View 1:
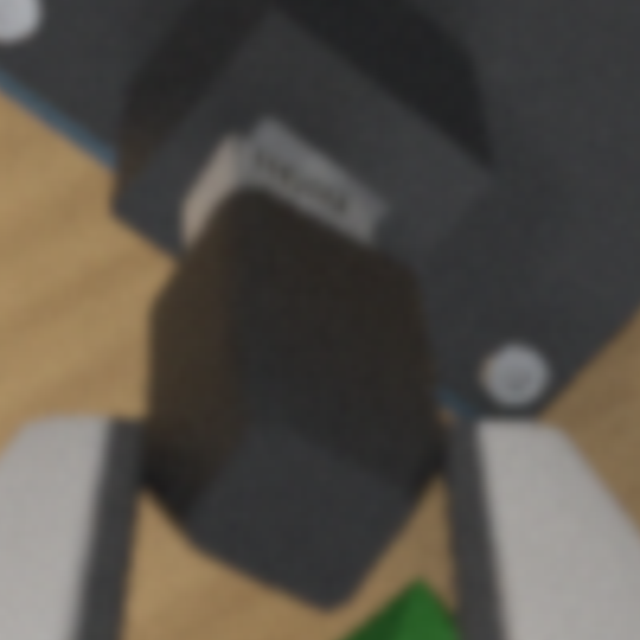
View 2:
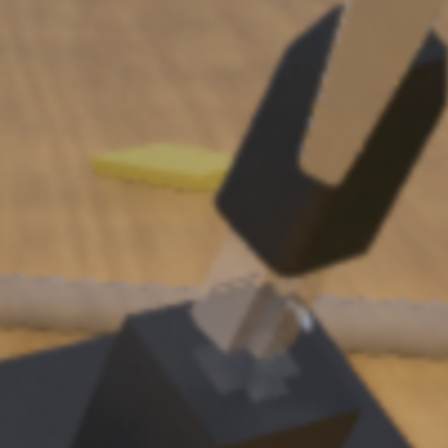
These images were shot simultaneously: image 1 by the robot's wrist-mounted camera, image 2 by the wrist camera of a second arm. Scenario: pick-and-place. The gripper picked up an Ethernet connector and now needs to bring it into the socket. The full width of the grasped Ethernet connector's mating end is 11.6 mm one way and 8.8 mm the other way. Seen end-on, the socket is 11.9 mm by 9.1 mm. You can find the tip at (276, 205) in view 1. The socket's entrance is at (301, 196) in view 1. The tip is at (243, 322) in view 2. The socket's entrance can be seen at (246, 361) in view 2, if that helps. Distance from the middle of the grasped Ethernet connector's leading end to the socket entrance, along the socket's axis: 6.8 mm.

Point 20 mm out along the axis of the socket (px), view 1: (304, 312)
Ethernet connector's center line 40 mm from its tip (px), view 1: (297, 493)
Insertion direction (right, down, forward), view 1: [-0.02, -0.51, 0.86]
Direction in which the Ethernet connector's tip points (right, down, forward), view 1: [-0.05, -0.53, 0.85]
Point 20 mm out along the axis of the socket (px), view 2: (303, 240)
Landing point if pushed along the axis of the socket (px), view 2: (224, 363)
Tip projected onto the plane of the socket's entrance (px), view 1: (276, 169)

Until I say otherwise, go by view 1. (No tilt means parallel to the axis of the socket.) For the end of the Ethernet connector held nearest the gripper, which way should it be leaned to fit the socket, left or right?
left

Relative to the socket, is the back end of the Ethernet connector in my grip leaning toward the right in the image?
Yes

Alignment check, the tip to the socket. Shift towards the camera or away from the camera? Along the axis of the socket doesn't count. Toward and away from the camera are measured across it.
Away

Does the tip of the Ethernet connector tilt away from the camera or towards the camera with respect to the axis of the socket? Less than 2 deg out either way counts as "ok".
ok

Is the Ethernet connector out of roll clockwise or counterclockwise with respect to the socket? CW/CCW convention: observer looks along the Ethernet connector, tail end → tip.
Counterclockwise

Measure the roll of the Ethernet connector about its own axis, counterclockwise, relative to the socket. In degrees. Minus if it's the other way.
7
